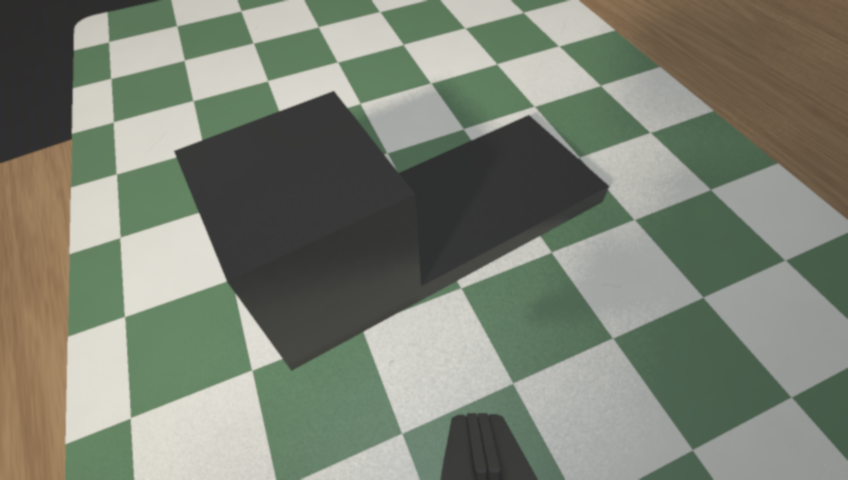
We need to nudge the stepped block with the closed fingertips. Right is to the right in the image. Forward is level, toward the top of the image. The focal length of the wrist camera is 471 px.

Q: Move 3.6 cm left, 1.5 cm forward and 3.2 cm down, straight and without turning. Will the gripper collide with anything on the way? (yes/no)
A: no

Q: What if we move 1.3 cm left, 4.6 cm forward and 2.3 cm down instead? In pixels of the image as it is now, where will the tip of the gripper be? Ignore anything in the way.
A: [427, 302]

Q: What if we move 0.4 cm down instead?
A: [476, 427]

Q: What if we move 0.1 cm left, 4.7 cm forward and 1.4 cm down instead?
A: [463, 286]
